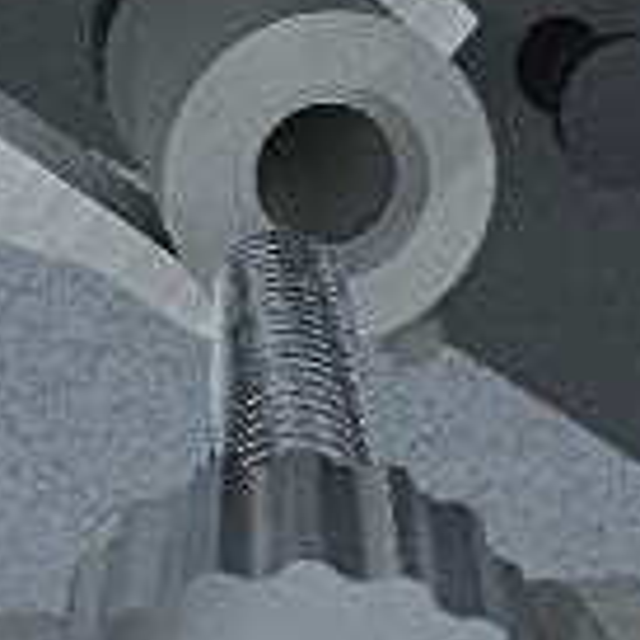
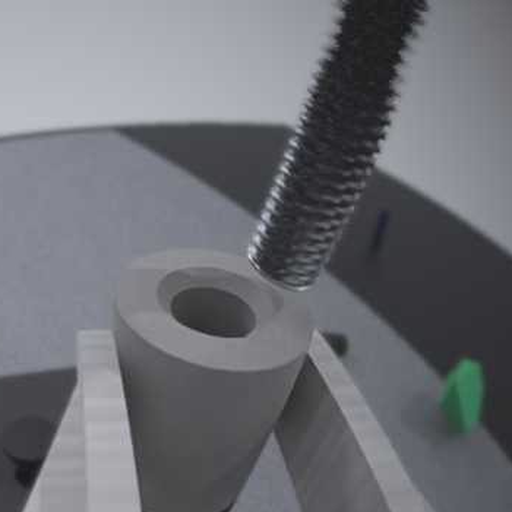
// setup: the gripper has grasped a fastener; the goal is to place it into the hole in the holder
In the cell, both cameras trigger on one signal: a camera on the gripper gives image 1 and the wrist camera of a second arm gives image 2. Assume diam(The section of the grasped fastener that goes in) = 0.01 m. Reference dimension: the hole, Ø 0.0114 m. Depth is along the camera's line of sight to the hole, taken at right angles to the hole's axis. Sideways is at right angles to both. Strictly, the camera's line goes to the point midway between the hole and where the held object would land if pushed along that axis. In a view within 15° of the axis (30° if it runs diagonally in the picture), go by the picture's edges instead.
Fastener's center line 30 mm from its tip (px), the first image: (294, 515)
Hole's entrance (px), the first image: (333, 184)
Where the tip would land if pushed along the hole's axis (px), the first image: (267, 264)
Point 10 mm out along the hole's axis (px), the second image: (229, 225)
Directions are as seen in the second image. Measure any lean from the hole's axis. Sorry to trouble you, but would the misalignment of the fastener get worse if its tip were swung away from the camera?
Yes
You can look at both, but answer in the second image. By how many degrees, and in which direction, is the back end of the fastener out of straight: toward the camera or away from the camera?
4°, toward the camera
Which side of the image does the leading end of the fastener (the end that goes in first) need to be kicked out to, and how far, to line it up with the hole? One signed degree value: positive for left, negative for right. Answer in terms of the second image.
-11°
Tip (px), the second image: (280, 266)
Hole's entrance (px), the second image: (216, 298)
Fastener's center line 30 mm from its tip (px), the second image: (372, 32)
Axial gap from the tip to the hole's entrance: 4.7 mm
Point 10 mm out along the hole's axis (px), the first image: (372, 233)
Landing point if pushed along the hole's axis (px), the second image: (272, 298)
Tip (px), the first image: (282, 289)
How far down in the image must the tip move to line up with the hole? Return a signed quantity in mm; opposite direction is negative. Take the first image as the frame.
-7.0
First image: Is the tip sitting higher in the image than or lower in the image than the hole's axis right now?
Lower
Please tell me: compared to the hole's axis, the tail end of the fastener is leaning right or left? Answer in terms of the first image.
Left
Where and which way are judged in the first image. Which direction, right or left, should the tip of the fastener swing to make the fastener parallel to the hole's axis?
Left
